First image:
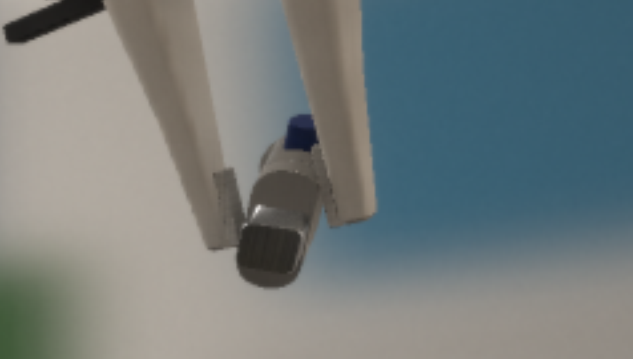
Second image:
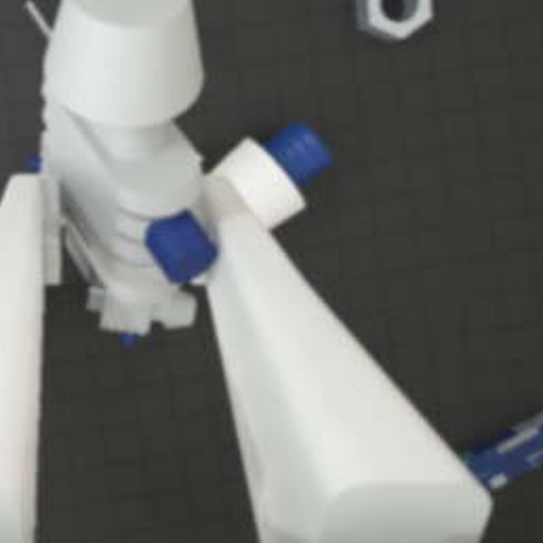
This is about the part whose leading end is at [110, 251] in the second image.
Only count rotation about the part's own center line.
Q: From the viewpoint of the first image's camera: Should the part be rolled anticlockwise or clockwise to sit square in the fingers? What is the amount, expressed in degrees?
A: anticlockwise, 26 deg

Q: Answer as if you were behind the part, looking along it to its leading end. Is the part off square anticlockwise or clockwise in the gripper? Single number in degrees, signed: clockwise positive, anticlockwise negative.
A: -26
